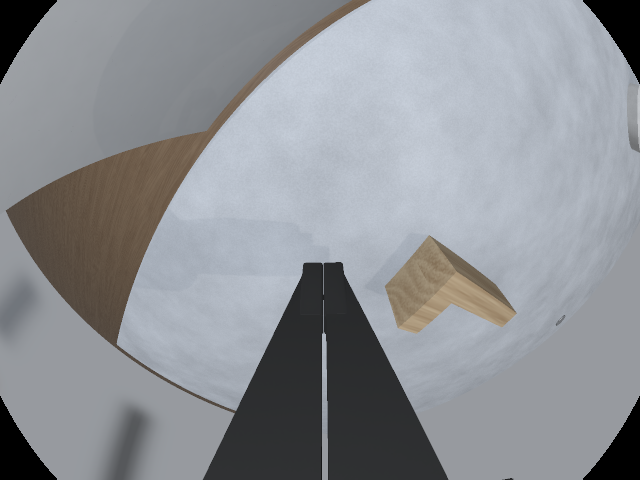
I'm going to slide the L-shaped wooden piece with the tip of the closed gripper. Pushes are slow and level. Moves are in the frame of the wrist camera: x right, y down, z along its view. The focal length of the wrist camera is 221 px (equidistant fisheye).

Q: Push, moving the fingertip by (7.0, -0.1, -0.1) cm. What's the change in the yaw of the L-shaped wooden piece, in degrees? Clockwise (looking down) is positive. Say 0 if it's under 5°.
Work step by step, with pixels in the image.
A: The push goes from (323, 272) to (450, 267).
In the image, it goes mostly right.
The center of mass is at (462, 289).
The push's line passes above the center of mass.
Pushing right, above the center of mass, turns it clockwise.
Answer: 11
